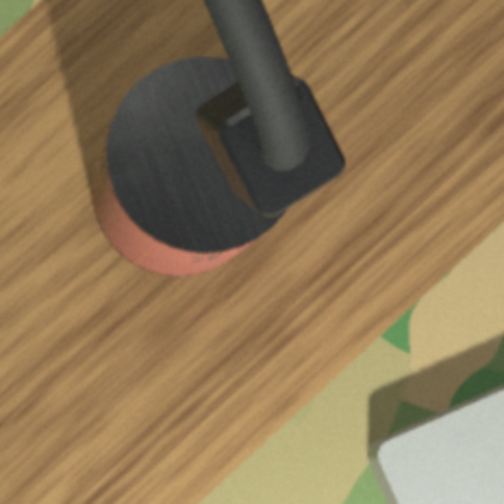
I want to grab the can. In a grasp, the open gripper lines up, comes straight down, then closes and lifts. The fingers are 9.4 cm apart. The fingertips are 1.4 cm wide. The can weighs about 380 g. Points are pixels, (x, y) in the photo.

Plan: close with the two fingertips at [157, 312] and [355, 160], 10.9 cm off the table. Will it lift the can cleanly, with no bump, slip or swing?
No.
